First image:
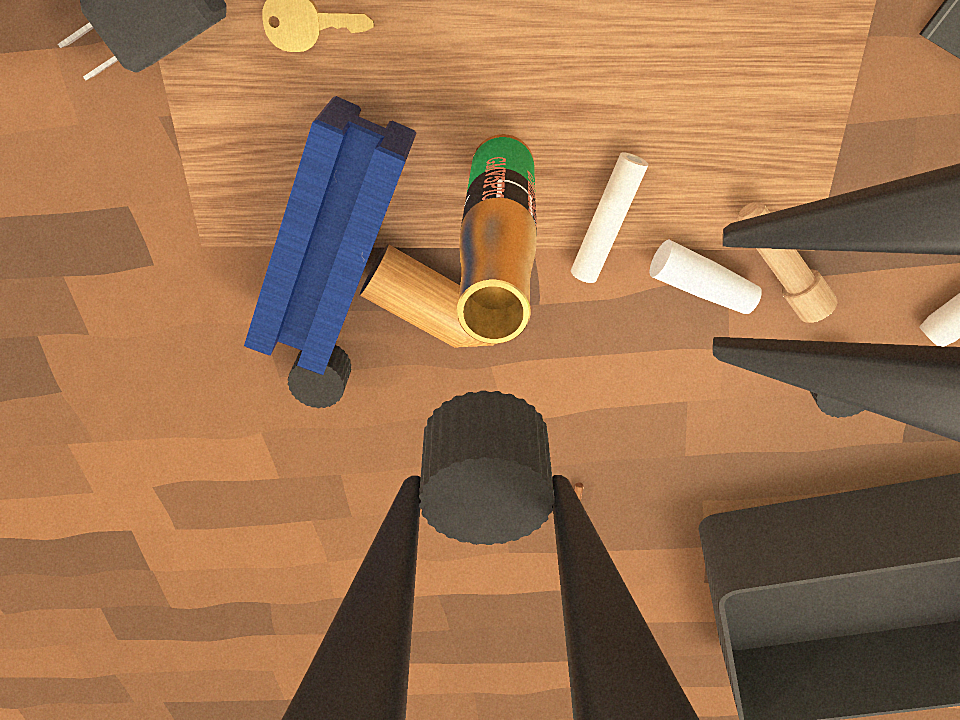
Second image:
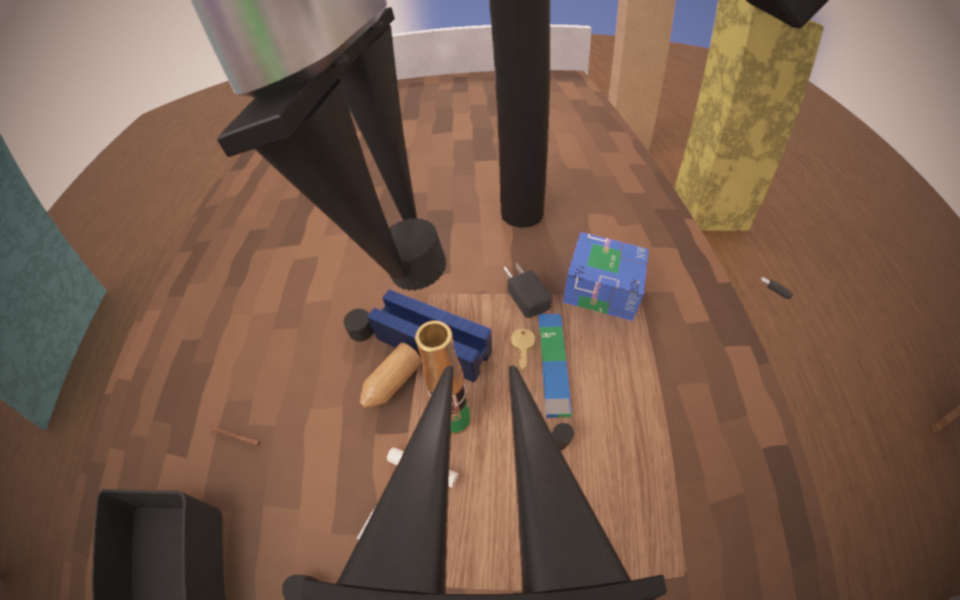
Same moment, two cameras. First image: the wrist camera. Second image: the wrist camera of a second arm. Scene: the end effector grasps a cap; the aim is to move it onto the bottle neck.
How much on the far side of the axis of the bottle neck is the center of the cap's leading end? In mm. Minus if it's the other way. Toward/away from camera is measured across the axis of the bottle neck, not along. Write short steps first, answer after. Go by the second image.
The second image: leading end at (418,267), bottle neck at (433,335)
The first image: leading end at (485,436), bottle neck at (493,313)
Let g be the gap along the axis, d the offset away from the second image's camera, and s the offset to the right in the second image
s ≈ 0.6 mm
In the second image it looks 30.3 mm out along the axis: 0.58 g + 0.81 d = 30.3
In the first image it looks 0.1 mm across the axis (right is positive): -0.93 d - 0.37 s = 0.1
Solving: g = 52.7 mm, d = -0.3 mm
Answer: -0.3
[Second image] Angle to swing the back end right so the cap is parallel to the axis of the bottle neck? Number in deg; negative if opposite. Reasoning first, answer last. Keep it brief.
Leading end at (418,267)
10 mm back along its center line: (411,252)
If it were straight, that would be at (414,251)
The difference has a component of 3.0 px left
At about 2.37 px/mm, that's 3.0 / 2.37 = 1.3 mm
Its back end leans asin(1.3 / 10) = 7° that way, so its leading end points right
Answer: 7
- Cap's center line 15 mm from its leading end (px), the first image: (486,492)
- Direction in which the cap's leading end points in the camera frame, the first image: [-0.01, -0.63, 0.77]
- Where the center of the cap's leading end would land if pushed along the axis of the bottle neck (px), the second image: (434,335)
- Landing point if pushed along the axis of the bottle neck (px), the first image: (493,311)
